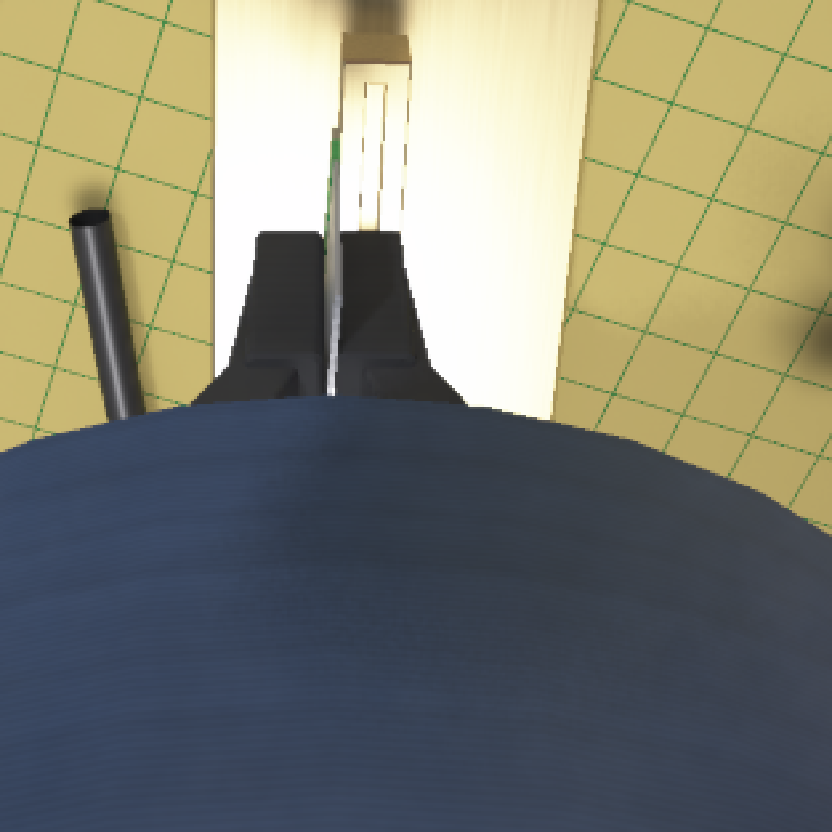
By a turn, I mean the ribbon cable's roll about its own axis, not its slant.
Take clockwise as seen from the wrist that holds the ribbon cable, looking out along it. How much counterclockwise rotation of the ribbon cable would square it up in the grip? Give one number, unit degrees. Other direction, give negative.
4
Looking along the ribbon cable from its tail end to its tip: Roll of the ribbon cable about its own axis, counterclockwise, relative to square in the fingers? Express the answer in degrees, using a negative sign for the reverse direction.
-4
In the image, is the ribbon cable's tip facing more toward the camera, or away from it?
away
